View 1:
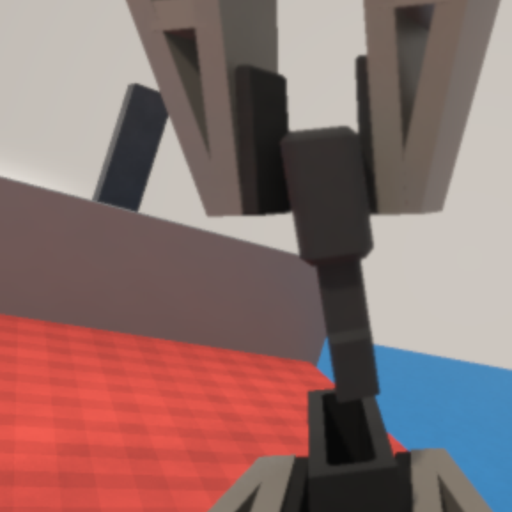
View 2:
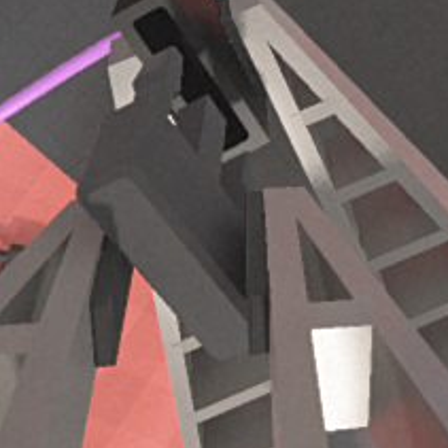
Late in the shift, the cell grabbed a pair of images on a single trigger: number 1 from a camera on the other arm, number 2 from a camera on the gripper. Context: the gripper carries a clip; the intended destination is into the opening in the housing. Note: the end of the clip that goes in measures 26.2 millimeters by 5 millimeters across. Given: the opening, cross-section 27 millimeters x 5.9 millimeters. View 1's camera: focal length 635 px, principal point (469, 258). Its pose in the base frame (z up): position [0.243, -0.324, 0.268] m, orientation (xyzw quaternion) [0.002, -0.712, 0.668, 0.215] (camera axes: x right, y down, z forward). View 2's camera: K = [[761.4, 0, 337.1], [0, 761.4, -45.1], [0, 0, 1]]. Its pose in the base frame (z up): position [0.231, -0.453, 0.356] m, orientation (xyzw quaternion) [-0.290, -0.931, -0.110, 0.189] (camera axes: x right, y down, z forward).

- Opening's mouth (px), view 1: (345, 422)
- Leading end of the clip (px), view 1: (351, 365)
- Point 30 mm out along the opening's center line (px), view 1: (335, 203)
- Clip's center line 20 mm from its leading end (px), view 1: (329, 217)
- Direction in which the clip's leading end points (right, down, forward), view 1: [0.11, 0.97, 0.20]
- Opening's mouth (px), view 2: (193, 82)
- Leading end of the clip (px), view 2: (202, 113)
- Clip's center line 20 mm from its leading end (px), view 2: (187, 206)
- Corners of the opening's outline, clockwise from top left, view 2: (129, 22), (163, 3), (252, 137), (221, 154)
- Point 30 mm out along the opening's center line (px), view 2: (181, 193)
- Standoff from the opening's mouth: 8 mm
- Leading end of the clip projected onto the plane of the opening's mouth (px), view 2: (204, 87)
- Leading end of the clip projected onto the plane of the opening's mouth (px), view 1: (354, 426)
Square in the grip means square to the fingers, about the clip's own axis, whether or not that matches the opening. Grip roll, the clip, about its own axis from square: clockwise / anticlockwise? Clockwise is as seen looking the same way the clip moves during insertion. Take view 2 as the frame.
Anticlockwise
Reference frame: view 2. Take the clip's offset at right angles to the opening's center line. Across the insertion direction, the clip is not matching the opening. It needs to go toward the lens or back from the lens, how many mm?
Toward the lens, 1 mm.
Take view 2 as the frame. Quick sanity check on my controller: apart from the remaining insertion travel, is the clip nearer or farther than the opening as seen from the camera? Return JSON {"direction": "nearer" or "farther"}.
{"direction": "farther"}
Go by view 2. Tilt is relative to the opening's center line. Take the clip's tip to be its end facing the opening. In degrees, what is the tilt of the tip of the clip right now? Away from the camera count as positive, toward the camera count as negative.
-6°
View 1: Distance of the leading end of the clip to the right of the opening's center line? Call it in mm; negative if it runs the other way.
+1
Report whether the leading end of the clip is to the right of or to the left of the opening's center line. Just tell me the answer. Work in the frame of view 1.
Right
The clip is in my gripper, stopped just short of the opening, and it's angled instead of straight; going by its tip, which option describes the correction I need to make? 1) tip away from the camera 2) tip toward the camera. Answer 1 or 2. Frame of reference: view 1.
2
